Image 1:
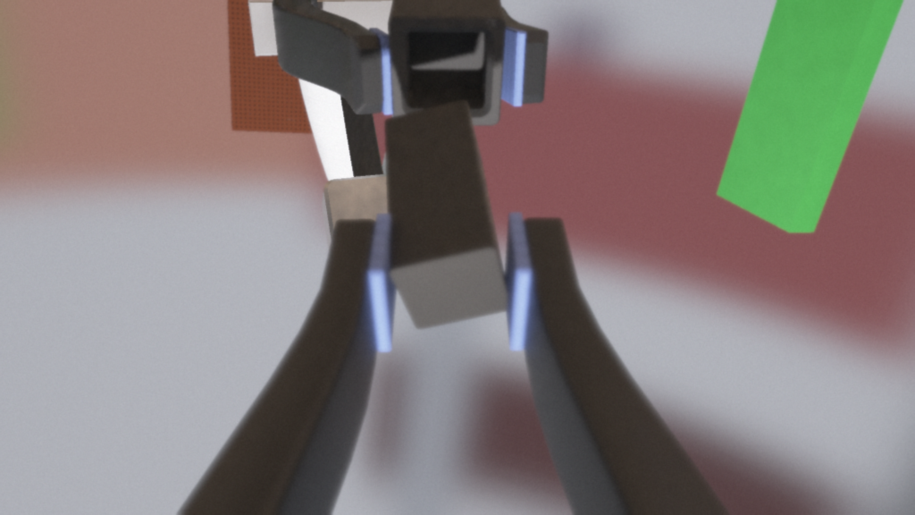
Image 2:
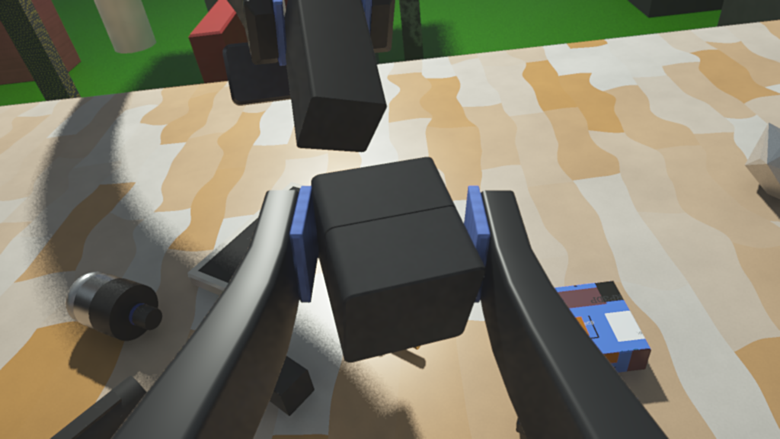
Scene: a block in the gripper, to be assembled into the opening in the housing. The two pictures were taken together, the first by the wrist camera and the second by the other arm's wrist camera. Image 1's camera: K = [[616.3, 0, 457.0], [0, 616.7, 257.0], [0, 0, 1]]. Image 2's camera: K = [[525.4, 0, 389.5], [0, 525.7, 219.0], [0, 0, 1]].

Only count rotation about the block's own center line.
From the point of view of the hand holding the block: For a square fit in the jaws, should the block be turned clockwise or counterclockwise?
clockwise
